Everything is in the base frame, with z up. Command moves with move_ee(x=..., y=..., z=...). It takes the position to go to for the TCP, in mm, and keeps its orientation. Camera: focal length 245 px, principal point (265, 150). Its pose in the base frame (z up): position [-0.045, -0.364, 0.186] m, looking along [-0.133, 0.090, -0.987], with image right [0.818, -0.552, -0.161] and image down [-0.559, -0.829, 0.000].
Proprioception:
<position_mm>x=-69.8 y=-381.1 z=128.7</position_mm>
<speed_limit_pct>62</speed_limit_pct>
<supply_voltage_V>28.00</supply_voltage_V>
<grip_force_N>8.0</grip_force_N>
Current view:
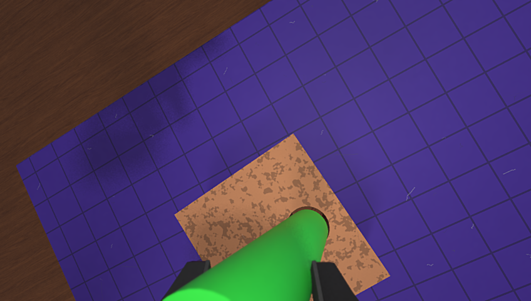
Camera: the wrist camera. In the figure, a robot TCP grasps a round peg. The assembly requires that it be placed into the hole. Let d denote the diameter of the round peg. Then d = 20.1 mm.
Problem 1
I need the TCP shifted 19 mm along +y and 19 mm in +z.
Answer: move_ee(x=-69.8, y=-362.1, z=147.7)
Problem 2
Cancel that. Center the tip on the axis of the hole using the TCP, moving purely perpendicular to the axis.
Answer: move_ee(x=-71.0, y=-383.4, z=128.7)
